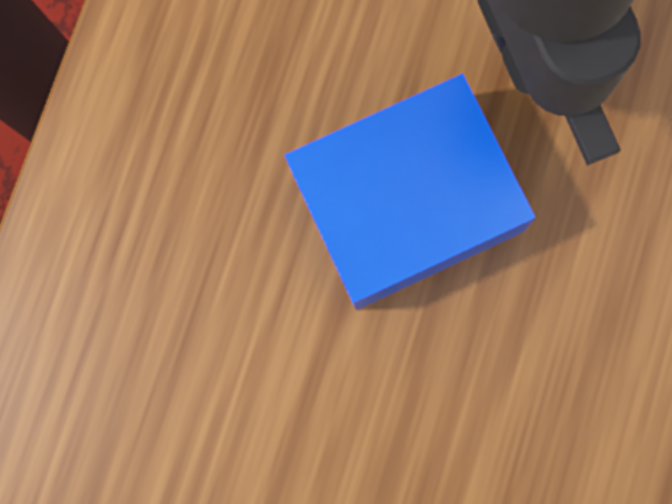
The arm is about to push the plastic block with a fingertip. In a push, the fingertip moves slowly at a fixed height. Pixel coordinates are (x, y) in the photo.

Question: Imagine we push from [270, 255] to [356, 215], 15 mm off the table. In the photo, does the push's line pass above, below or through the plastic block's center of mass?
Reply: Through it

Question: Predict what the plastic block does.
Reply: It slides along with almost no turn.
